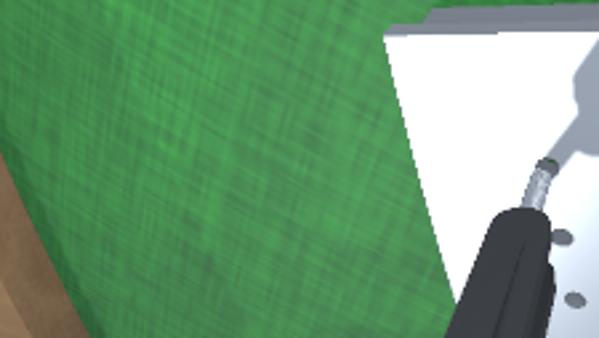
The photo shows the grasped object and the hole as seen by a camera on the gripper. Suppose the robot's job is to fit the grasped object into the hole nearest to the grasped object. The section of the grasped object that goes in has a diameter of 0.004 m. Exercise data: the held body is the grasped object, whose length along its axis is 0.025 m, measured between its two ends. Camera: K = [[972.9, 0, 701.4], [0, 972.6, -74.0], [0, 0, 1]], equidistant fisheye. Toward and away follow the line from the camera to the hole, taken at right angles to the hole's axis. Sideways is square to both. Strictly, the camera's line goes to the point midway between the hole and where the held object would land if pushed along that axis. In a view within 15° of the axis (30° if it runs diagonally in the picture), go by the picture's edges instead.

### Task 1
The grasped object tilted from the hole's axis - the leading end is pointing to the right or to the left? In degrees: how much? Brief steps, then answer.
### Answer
Leading end at (541, 178)
10 mm back along its center line: (529, 212)
If it were straight, that would be at (526, 213)
The difference has a component of 2.4 px to the right
At about 6.2 px/mm, that's 2.4 / 6.2 = 0.4 mm
Its tail end leans asin(0.4 / 10) = 2° that way, so its leading end points to the left
So: left, 2 degrees
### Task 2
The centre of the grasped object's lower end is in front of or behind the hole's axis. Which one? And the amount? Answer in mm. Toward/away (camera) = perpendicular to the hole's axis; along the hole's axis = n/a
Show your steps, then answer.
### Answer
Leading end at (541, 178), hole at (547, 167)
Gap along the axis ≈ 0.2 mm
Pushed straight in, it lands at (541, 177)
Its miss has a component of 11.2 px away from the viewer
Scale that way ≈ 4.56 px/mm
Offset = 11.2 / 4.56 = 2.5 mm
So: behind, 2.5 mm
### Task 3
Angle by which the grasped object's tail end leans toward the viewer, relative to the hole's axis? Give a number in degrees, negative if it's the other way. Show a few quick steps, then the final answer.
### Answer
Leading end at (541, 178)
10 mm back along its center line: (529, 212)
If it were straight, that would be at (526, 213)
The difference has a component of 2.1 px toward the viewer
At about 4.59 px/mm, that's 2.1 / 4.59 = 0.5 mm
Its tail end leans asin(0.5 / 10) = 3° that way, so its leading end points away from the viewer
So: +3
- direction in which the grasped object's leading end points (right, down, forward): [0.04, -0.33, 0.94]
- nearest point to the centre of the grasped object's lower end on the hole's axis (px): (547, 168)
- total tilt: 3 degrees
